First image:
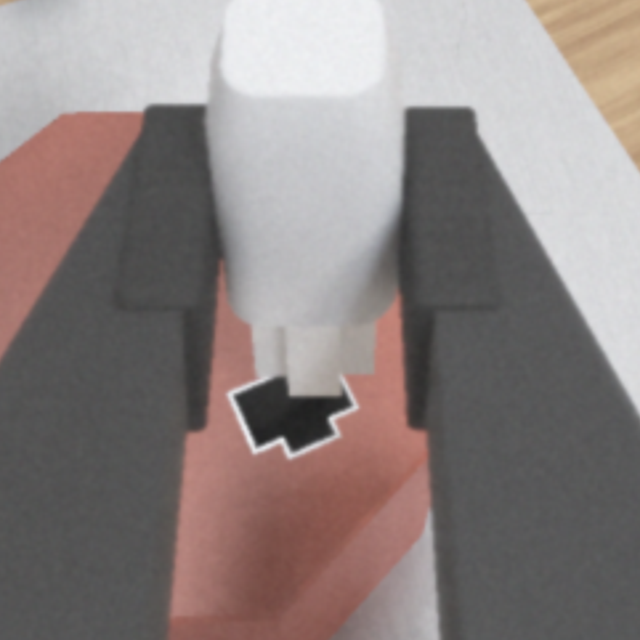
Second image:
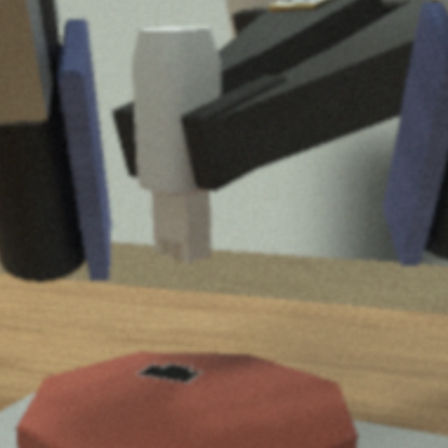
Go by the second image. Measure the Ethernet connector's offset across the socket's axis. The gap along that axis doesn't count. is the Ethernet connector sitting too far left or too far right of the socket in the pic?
too far right
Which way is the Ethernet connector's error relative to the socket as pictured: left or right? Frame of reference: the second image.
Right
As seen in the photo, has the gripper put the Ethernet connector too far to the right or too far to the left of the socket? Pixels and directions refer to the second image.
It has put it too far to the right.
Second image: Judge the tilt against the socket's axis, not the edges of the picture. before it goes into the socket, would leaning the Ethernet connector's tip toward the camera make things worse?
no
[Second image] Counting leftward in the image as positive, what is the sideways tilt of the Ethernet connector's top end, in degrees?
2°
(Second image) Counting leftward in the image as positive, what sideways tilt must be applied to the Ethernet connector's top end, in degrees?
-2°
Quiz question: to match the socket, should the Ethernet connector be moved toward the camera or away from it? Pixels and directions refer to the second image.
Toward it
